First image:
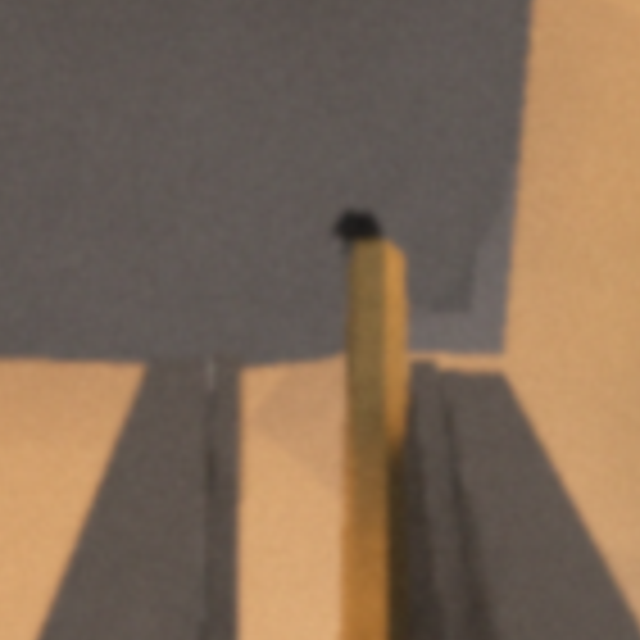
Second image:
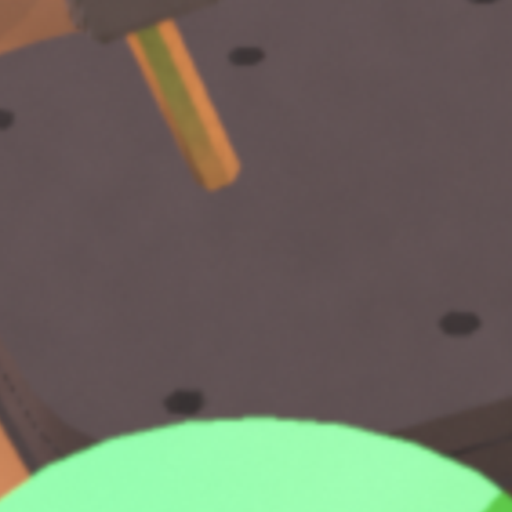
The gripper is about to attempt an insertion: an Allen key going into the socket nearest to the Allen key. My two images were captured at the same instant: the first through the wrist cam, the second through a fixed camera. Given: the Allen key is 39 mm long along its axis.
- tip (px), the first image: (375, 260)
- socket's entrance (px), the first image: (357, 233)
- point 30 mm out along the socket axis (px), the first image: (378, 384)
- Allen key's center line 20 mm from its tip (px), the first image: (374, 469)
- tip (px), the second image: (219, 177)
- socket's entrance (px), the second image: (185, 402)
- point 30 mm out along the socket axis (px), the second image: (155, 75)
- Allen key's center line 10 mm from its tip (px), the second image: (171, 76)
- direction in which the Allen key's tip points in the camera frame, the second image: [0.32, 0.71, 0.63]
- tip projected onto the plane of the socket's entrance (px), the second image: (235, 388)
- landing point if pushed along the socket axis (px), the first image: (361, 173)
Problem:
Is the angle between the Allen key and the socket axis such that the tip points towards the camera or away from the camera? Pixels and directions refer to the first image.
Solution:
towards
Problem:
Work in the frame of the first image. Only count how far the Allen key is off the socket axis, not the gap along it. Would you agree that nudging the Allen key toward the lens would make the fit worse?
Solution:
Yes
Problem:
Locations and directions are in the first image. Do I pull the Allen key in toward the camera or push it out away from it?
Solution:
Push it out away from the camera, 4.2 mm.
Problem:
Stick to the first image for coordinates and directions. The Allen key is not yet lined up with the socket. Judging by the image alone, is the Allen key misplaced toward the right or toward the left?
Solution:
Toward the right
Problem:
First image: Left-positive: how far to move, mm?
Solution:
0.9 mm
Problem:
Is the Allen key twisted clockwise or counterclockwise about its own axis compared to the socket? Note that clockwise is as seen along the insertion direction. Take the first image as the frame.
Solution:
counterclockwise
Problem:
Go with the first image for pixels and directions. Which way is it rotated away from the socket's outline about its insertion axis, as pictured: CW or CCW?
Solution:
CCW
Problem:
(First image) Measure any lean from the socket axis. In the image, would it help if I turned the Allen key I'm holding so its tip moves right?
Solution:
No
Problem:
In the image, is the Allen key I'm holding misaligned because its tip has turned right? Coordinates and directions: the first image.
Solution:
Yes
